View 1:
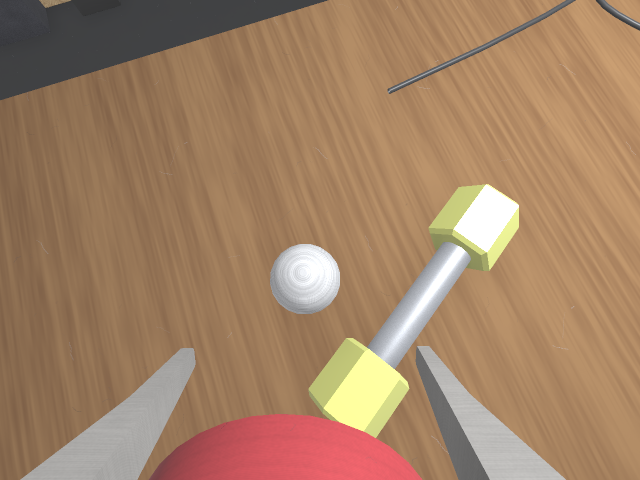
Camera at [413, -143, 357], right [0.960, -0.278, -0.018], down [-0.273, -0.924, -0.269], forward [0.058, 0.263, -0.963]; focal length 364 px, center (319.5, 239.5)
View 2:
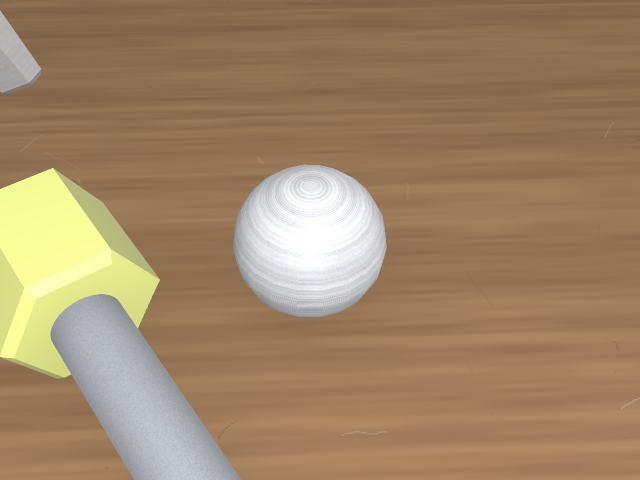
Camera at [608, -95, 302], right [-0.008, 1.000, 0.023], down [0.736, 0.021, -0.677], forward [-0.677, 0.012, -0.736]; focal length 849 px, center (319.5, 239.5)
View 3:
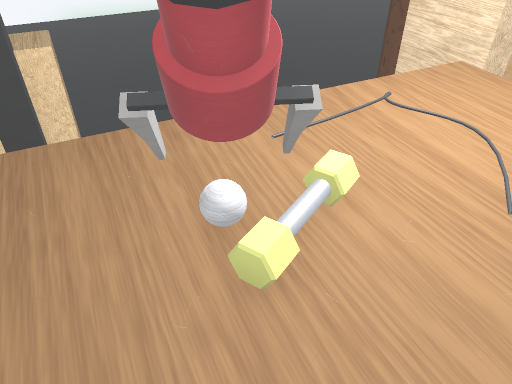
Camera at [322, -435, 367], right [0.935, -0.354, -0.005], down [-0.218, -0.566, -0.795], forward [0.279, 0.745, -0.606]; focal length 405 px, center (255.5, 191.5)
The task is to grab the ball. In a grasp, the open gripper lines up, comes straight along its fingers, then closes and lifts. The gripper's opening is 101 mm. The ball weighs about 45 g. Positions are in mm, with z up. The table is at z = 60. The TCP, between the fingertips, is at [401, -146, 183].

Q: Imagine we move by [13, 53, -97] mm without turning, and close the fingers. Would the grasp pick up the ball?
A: Yes.

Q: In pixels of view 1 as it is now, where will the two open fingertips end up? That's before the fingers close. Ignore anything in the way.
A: [242, 275] and [376, 273]

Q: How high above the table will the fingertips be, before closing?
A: 26 mm
